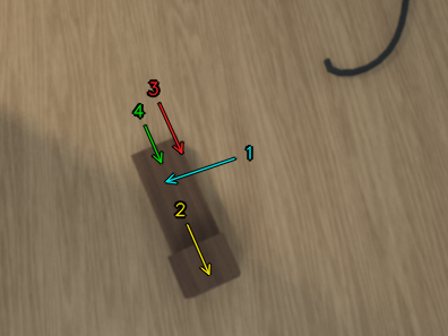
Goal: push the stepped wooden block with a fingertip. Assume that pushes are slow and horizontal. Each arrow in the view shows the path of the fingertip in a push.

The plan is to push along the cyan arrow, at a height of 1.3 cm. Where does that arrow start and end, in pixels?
From (234, 158) to (166, 181)

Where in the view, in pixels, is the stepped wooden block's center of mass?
(191, 232)

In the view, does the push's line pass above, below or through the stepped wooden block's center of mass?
Above it

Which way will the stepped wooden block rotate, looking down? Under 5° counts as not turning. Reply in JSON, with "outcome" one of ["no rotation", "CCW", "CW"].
{"outcome": "CCW"}
